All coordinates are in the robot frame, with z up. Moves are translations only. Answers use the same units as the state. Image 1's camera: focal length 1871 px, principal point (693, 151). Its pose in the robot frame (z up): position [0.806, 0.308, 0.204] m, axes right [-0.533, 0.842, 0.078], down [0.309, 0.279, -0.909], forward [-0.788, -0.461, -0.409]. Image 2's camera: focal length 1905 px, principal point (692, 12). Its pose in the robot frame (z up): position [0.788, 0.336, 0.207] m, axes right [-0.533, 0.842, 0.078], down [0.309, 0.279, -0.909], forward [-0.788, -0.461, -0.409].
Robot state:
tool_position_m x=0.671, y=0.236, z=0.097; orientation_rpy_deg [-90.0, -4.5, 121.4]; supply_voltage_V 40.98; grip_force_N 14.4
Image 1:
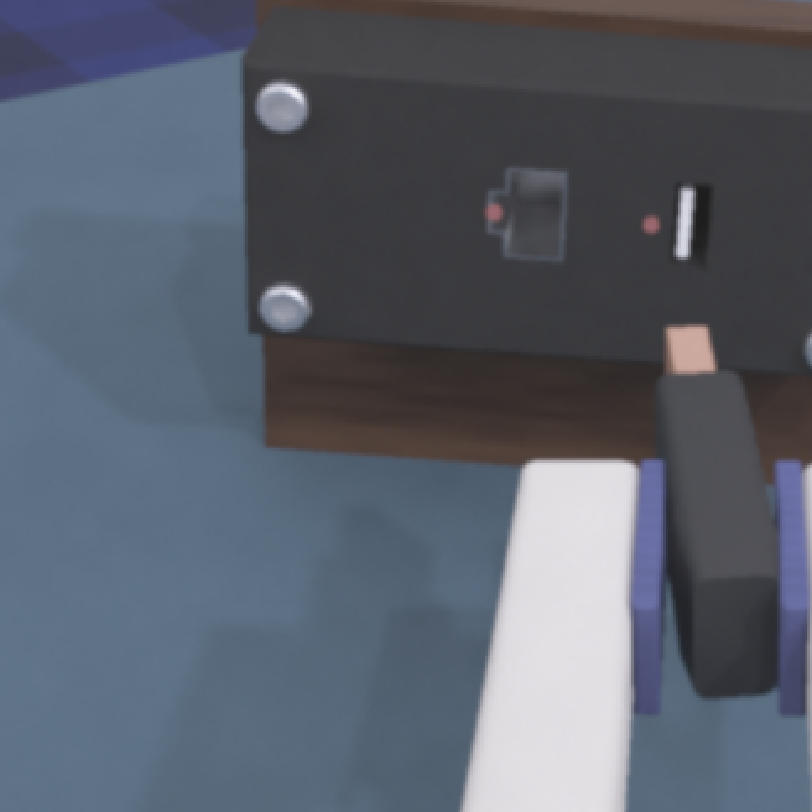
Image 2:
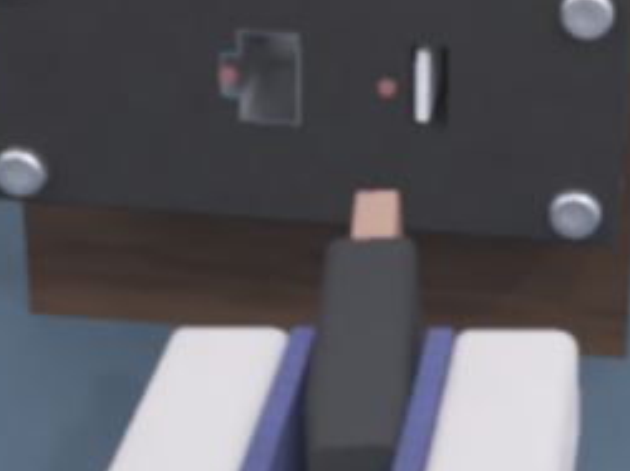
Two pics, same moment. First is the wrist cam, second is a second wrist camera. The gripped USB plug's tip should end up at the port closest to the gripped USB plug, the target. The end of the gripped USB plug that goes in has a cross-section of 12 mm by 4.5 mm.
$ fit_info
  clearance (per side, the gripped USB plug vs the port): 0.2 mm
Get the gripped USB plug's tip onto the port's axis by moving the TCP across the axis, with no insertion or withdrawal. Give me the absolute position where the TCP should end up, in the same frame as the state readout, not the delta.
x=0.671, y=0.236, z=0.097
